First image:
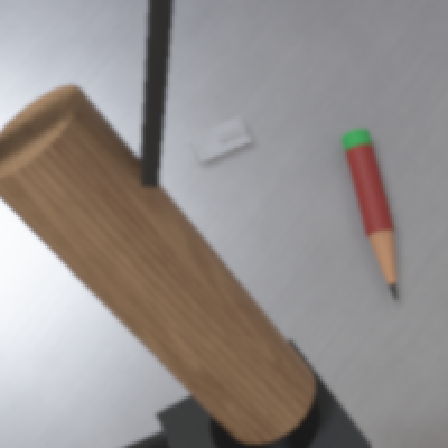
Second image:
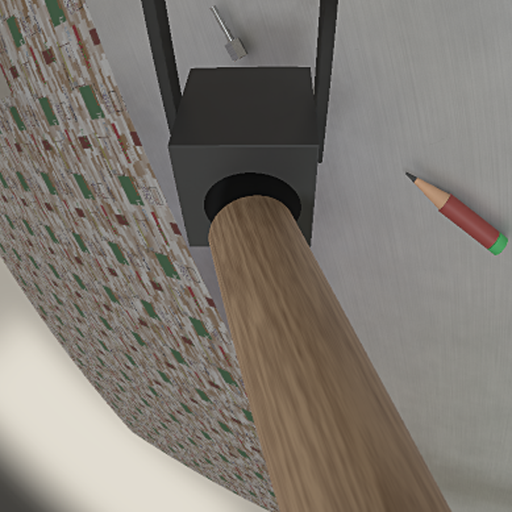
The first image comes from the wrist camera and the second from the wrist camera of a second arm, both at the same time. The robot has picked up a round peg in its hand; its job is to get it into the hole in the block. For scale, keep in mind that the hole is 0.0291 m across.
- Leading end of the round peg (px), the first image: x=269, y=399
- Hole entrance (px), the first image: x=264, y=419
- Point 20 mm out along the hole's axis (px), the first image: x=254, y=379
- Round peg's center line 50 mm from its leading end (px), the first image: x=159, y=276
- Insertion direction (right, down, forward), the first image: [0.29, 0.68, 0.68]
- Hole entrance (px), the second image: x=252, y=208
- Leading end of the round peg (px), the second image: x=252, y=234
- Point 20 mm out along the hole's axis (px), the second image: x=249, y=262
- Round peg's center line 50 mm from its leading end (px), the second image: x=302, y=364
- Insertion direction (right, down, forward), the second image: [0.00, -0.71, 0.70]
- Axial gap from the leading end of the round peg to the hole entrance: 8 mm
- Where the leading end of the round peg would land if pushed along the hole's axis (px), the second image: x=253, y=214
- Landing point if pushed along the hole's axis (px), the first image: x=272, y=414
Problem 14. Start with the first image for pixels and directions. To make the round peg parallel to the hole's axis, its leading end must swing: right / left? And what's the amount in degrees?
Left, 19°
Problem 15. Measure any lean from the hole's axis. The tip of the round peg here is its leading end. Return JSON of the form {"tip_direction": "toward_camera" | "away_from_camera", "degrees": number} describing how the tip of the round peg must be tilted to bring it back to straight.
{"tip_direction": "away_from_camera", "degrees": 9}
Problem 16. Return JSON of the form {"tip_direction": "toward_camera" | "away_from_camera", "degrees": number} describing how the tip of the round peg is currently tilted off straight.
{"tip_direction": "toward_camera", "degrees": 9}
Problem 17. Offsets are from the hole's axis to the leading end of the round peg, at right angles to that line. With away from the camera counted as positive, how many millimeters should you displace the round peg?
-1 mm
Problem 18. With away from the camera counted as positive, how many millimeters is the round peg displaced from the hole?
1 mm
